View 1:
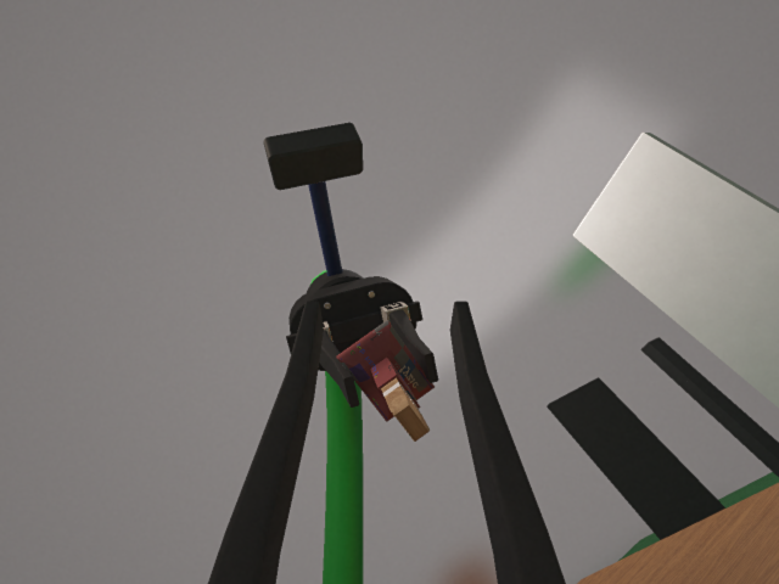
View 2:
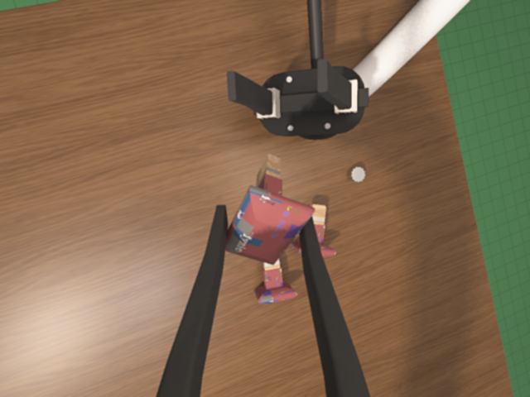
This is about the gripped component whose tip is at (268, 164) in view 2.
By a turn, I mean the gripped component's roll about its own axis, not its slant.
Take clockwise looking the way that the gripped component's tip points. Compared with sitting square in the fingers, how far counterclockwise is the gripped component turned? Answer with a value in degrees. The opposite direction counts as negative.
-22

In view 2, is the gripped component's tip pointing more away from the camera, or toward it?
away

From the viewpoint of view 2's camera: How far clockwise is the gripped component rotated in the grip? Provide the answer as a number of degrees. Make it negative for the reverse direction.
22

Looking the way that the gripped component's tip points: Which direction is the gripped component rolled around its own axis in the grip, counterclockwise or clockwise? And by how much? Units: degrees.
22° clockwise
